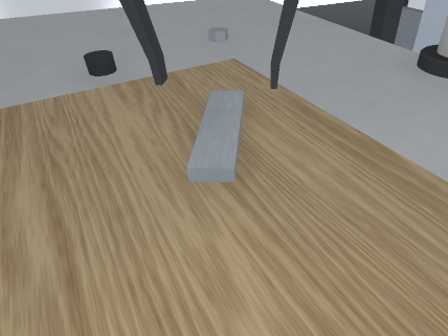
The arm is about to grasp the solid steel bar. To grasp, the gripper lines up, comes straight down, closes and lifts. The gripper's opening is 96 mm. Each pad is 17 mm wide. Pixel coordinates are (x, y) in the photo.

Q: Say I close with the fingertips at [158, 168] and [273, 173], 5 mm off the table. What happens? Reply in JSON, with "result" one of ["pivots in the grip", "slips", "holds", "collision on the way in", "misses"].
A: {"result": "pivots in the grip"}
